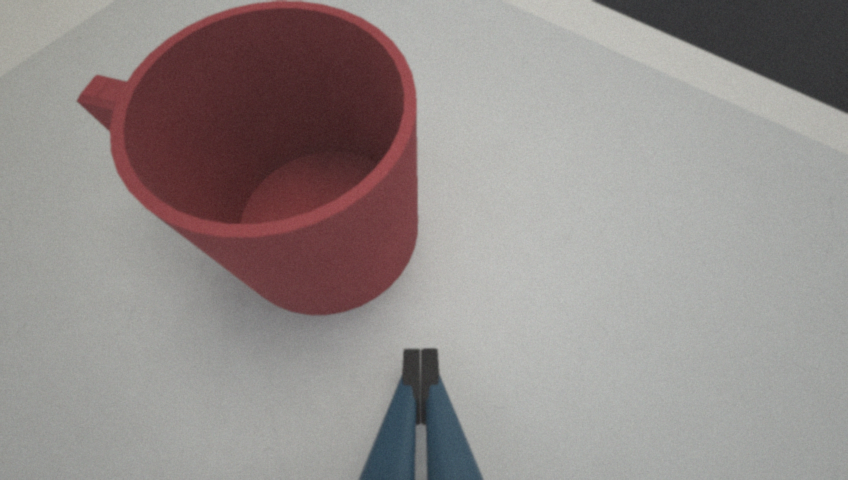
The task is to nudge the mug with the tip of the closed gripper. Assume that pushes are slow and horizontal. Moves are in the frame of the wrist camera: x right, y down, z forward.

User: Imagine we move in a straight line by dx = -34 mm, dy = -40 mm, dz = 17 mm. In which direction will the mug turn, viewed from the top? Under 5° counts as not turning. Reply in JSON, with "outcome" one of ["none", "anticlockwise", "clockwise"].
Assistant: {"outcome": "none"}
